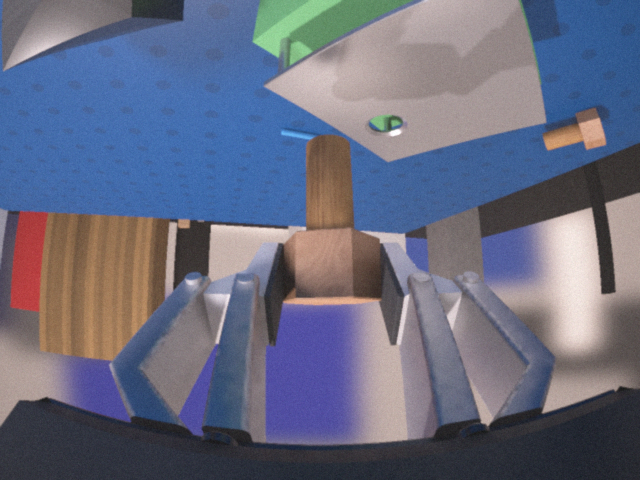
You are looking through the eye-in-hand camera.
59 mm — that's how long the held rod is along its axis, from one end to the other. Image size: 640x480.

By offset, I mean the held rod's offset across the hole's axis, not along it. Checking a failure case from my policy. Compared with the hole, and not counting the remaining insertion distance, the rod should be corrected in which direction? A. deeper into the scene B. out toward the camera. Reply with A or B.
A
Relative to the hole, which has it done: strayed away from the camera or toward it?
toward
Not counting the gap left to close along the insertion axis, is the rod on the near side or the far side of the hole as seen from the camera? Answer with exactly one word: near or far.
near
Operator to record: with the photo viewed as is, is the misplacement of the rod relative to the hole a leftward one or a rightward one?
Leftward
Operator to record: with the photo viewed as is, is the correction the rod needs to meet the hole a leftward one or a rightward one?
Rightward
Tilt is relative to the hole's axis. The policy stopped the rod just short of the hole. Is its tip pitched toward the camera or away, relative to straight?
Its tip is pitched away from the camera.
